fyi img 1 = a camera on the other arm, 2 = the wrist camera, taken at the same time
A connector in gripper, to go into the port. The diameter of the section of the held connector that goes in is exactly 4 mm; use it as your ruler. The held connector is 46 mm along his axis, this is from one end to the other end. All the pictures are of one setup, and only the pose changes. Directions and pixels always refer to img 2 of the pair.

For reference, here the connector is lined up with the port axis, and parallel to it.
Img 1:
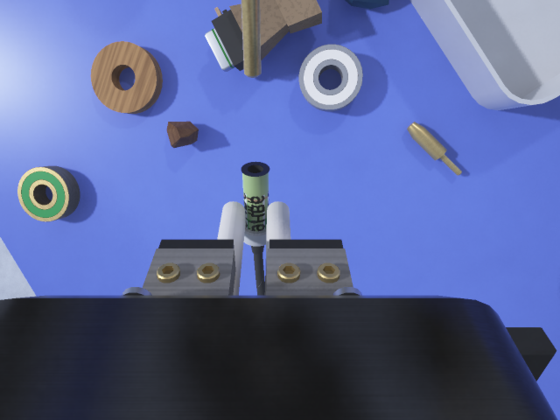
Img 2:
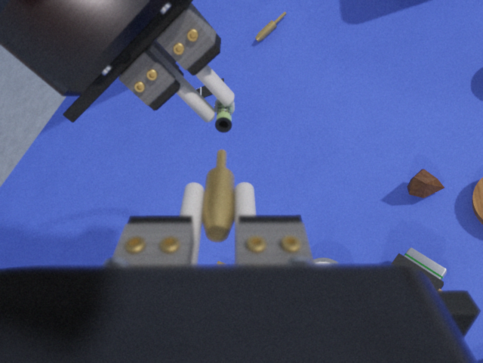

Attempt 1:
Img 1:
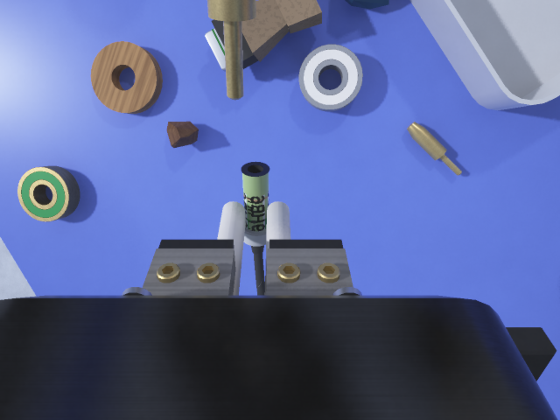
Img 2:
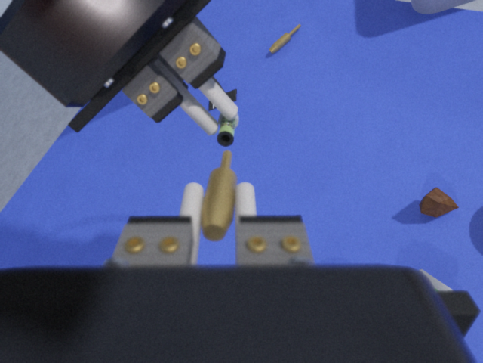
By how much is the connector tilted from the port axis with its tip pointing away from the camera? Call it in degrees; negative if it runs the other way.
-1
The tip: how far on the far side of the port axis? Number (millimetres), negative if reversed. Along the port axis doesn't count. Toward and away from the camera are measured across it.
-4
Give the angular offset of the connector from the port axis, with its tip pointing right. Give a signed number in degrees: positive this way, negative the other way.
1
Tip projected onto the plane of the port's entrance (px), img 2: (230, 131)

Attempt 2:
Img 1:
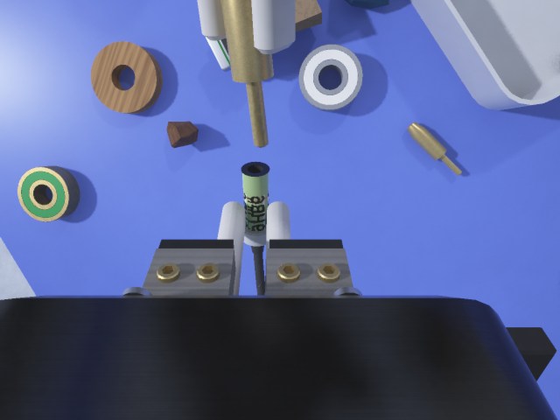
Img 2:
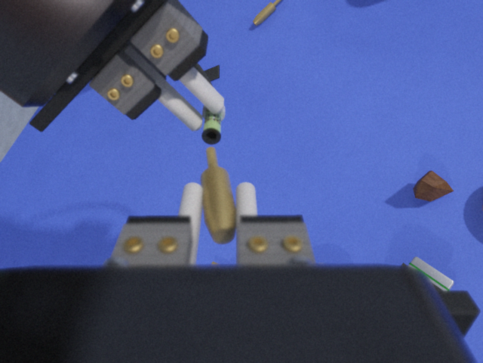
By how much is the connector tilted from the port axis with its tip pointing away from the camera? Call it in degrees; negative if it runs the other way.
1
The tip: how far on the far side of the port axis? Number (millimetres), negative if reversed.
3
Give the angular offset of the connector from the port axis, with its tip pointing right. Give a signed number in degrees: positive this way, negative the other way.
-8
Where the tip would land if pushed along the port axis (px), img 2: (211, 141)
